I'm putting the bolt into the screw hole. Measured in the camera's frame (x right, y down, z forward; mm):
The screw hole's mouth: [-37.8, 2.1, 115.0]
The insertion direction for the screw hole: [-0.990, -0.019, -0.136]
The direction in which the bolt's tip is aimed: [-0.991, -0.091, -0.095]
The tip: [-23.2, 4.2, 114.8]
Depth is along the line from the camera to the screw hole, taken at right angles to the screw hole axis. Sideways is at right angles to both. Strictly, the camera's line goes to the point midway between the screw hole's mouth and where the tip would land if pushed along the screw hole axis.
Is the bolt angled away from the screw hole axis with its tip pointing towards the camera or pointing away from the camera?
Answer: away
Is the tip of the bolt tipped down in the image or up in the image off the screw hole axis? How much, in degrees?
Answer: up, 4°
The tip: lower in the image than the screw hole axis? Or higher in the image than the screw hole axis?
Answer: lower
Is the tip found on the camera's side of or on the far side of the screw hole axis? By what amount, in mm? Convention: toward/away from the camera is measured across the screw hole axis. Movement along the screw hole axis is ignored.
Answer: camera's side, 2.1 mm
